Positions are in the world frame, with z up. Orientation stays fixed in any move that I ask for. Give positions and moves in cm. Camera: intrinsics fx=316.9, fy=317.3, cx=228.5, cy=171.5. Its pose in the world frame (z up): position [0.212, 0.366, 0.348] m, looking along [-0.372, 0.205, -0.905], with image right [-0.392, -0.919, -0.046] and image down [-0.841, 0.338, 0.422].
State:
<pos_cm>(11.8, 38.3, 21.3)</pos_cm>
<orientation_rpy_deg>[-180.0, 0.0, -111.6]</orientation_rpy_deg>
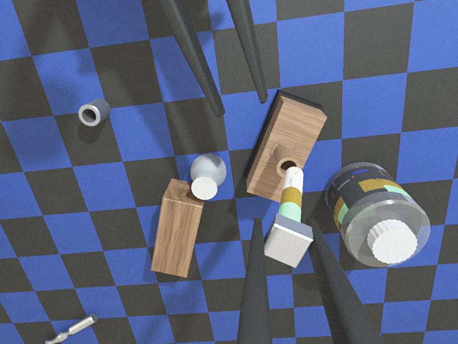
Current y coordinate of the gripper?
38.3 cm
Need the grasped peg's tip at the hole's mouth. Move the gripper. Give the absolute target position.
(11.6, 38.5, 19.5)
